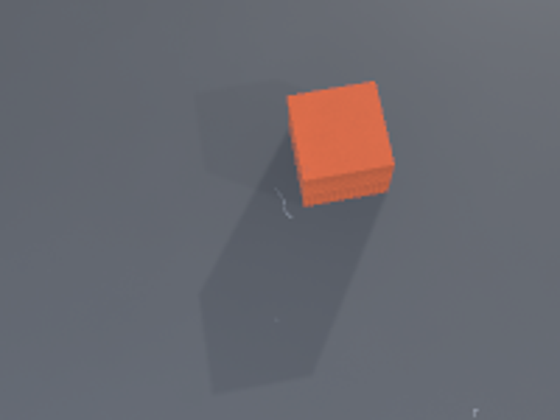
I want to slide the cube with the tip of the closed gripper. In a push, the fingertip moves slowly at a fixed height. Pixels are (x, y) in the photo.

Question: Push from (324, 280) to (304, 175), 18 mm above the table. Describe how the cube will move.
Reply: It slides, and turns clockwise by about 20° (seen from above).
